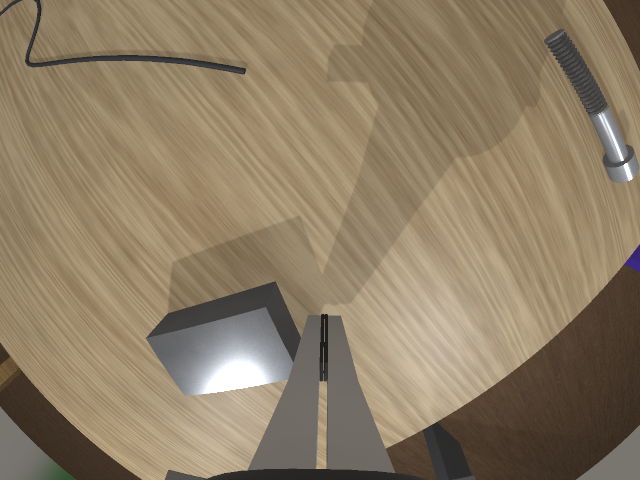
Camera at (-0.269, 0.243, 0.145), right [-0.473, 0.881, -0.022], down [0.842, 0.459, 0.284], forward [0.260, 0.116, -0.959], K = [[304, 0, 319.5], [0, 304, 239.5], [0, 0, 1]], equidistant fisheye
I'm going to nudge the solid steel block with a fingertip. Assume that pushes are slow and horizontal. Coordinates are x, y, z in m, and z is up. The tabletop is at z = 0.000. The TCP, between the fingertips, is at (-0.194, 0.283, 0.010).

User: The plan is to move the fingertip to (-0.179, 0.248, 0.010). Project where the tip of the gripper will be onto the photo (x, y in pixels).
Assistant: (252, 316)

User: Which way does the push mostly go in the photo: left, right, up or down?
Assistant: left

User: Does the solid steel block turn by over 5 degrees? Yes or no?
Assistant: Yes

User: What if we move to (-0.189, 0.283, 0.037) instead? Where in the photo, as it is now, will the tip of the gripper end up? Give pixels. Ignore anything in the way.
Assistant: (318, 362)

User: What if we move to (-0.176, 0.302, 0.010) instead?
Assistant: (339, 360)

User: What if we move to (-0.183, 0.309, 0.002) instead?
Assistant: (356, 348)
